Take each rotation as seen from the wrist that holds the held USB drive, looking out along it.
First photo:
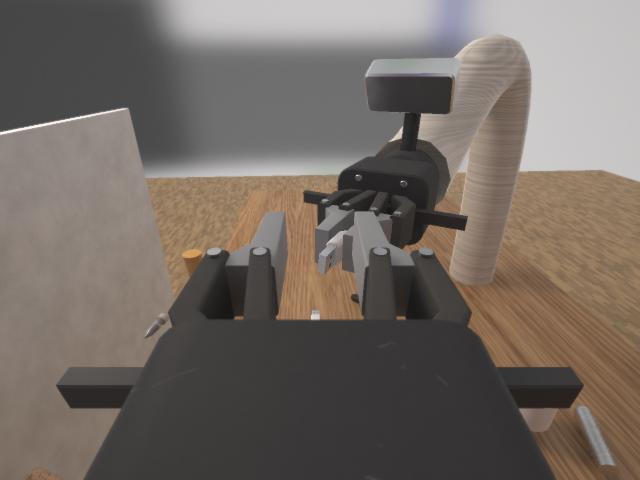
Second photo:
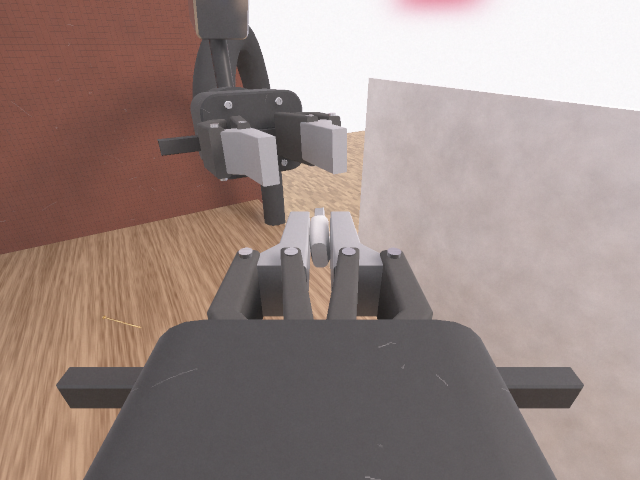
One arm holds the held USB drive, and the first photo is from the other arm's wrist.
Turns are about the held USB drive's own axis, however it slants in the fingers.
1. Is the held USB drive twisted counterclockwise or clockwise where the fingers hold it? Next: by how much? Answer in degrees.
counterclockwise, 5.7°
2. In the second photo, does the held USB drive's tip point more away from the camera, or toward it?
away
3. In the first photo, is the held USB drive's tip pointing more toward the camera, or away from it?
toward
